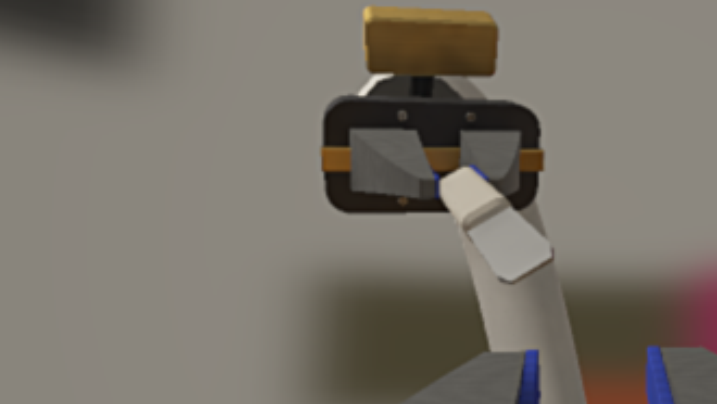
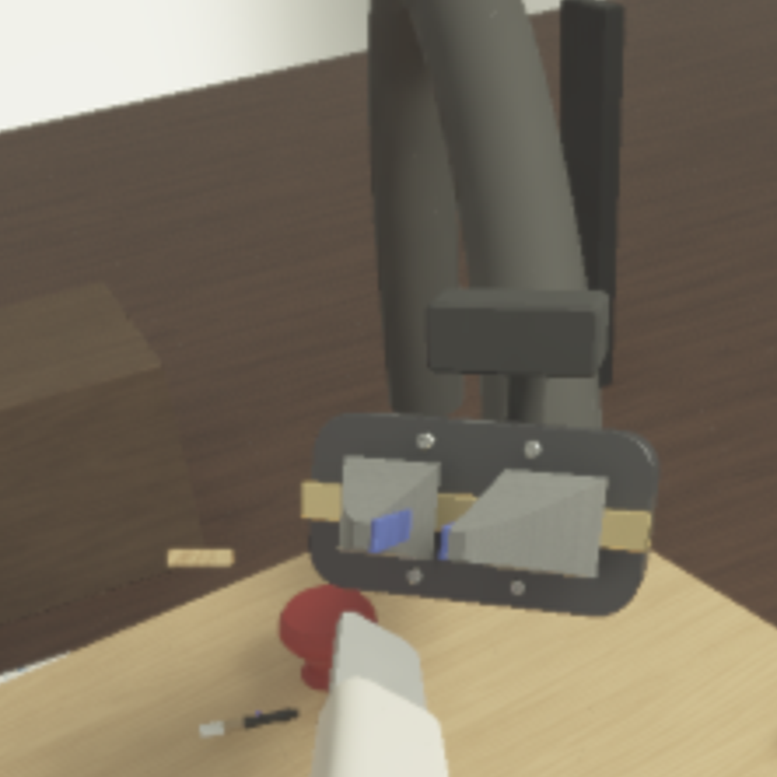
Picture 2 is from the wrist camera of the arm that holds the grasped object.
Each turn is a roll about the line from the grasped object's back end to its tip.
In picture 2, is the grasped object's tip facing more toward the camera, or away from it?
Away

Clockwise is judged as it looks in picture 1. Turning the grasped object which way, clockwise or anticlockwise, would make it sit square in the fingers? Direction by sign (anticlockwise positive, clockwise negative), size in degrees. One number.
-30
